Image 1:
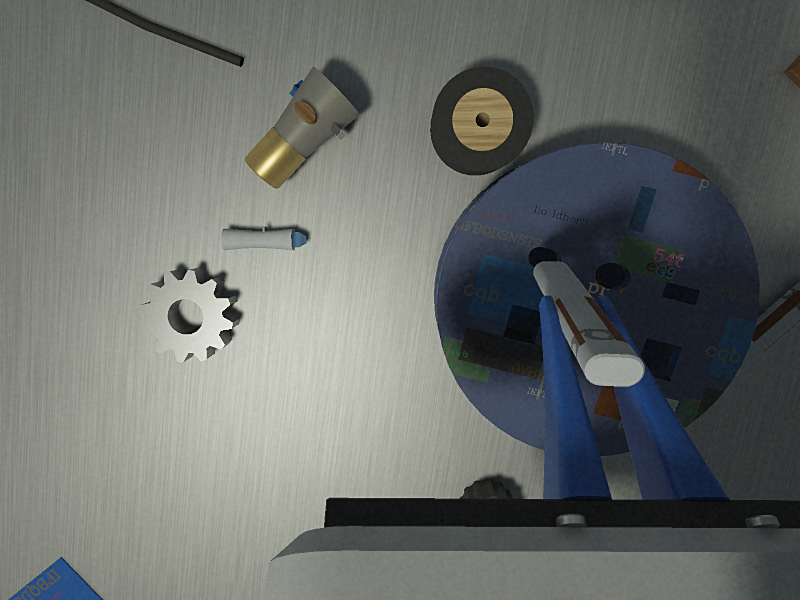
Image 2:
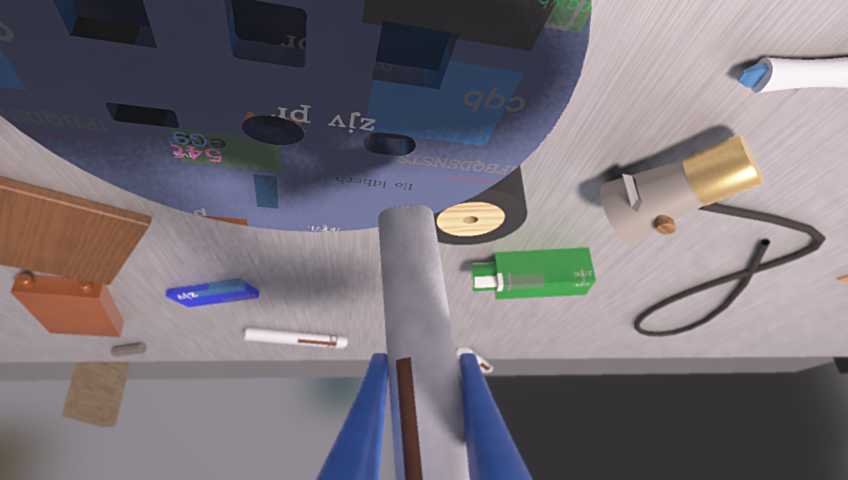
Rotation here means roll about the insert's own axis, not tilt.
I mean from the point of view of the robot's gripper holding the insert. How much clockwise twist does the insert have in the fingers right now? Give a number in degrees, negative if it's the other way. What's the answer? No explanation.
-1
